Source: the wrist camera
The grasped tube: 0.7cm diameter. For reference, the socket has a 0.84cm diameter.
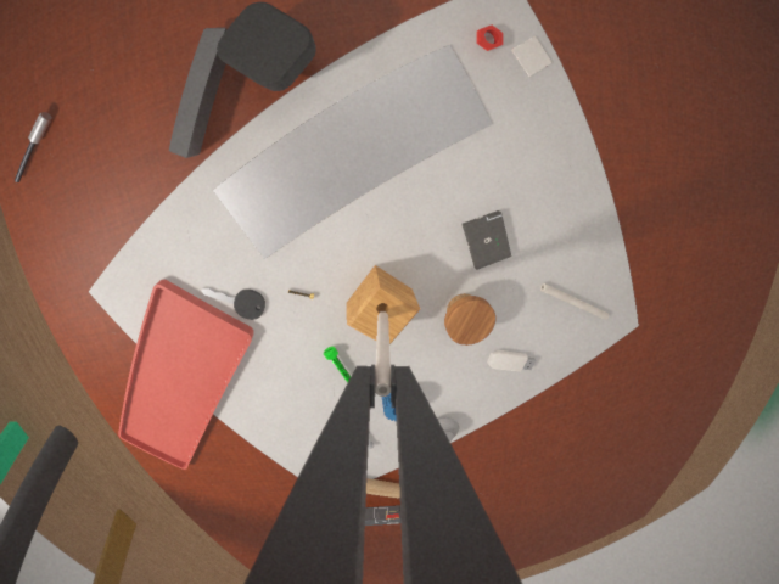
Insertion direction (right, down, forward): [-0.11, -0.48, 0.87]
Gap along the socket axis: 2.8 mm
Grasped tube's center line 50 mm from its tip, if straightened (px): (392, 362)

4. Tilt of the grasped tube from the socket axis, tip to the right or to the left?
Right

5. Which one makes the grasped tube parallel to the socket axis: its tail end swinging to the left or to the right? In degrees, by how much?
Right, 4°
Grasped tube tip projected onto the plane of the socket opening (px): (382, 314)

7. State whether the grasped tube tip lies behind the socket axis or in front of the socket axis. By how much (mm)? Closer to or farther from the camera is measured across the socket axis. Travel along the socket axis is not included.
Behind, 4.6 mm

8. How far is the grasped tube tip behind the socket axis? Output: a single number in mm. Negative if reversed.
4.6

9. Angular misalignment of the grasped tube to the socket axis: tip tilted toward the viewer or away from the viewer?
Away

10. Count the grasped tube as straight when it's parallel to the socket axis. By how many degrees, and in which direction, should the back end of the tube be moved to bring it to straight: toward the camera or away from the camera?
11°, away from the camera
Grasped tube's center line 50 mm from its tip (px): (383, 348)
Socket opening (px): (382, 308)
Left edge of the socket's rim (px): (376, 309)
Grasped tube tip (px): (383, 316)
